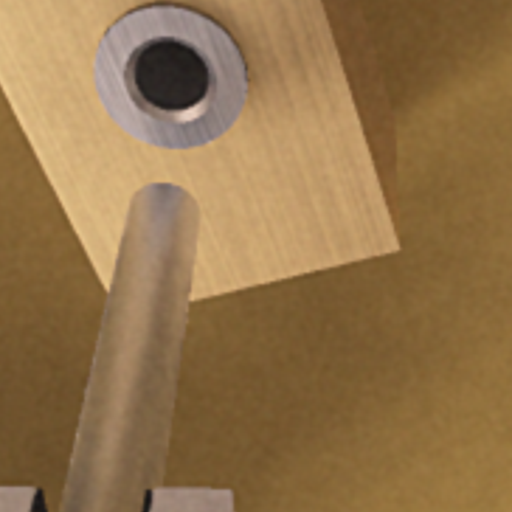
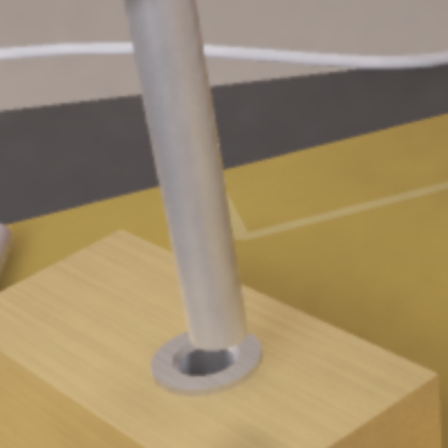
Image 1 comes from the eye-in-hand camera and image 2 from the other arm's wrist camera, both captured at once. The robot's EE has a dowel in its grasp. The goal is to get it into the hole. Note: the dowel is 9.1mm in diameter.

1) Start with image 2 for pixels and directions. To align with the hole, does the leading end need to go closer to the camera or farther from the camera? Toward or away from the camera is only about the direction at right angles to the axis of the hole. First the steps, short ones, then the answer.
Image 2: leading end at [219, 334], hole at [205, 356]
Image 1: leading end at [164, 214], hole at [170, 80]
Let g be the gap along the axis, d the offset away from image 2's camera, and s the offset to the right in image 2
s ≈ 2.8 mm
In image 2 it looks 3.0 mm out along the axis: 0.84 g + 0.54 d = 3.0
In image 1 it looks 15.7 mm out along the axis: 0.47 g - 0.88 d = 15.7
Solving: g = 11.2 mm, d = -11.9 mm
Answer: Farther
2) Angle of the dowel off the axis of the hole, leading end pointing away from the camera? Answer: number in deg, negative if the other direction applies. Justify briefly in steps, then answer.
Leading end at [219, 334]
30 mm back along its center line: [186, 148]
If it were straight, that would be at [184, 149]
The difference has a component of 0.7 px farther from the camera
At about 2.9 px/mm, that's 0.7 / 2.9 = 0.2 mm
Its back end leans asin(0.2 / 30) = 0° that way
Answer: 0
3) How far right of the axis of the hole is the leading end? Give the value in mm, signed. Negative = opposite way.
2.8
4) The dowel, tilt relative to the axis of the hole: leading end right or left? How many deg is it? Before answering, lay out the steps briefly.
Leading end at [219, 334]
30 mm back along its center line: [186, 148]
If it were straight, that would be at [184, 149]
The difference has a component of 1.7 px right
At about 7.29 px/mm, that's 1.7 / 7.29 = 0.2 mm
Its back end leans asin(0.2 / 30) = 0° that way
Answer: 0 degrees
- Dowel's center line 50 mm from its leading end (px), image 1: [112, 496]
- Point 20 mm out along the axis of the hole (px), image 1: [151, 164]
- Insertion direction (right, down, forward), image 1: [0.01, -0.68, 0.73]
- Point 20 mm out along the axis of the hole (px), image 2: [184, 250]
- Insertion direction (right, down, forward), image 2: [0.18, 0.76, 0.63]
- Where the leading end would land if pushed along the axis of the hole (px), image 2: [230, 392]
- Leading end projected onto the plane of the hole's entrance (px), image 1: [173, 168]
